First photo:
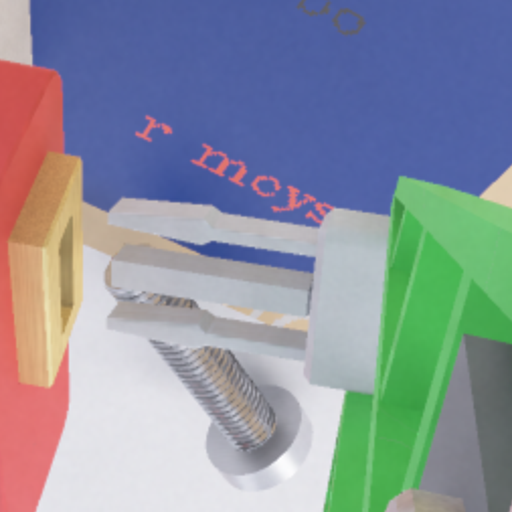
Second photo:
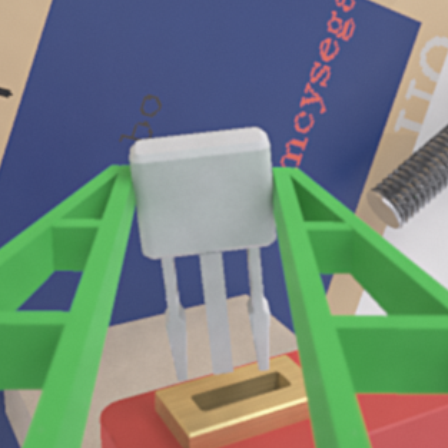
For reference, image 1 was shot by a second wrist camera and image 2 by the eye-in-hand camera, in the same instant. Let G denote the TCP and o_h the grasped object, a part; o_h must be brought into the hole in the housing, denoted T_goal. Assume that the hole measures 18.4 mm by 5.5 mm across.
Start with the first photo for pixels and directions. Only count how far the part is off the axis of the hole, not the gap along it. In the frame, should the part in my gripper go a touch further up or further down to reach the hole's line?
down

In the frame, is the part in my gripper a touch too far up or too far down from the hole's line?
up

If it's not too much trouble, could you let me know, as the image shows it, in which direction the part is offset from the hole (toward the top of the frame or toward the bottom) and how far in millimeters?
Toward the top of the frame, 2.6 mm

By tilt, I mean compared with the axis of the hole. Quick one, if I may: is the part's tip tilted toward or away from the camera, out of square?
Away

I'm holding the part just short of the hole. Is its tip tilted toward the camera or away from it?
Away from the camera.

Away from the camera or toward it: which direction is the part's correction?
Away from the camera.
